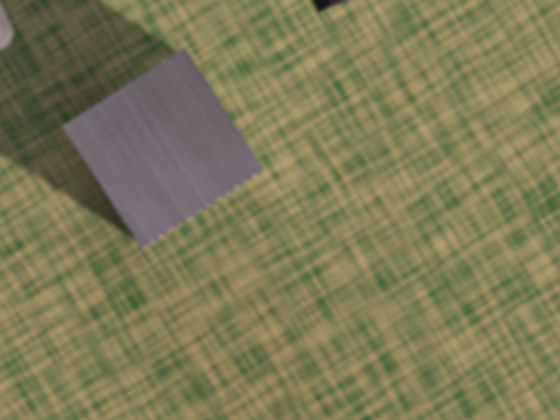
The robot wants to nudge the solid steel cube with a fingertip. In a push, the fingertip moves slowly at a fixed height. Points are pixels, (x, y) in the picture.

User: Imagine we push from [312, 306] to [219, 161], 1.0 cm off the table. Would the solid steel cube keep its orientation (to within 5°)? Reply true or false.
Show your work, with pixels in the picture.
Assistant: In the picture, it goes mostly up.
The center of mass is at [165, 150].
The push's line passes right of the center of mass.
Pushing up, right of the center of mass, turns it counterclockwise.
Answer: false
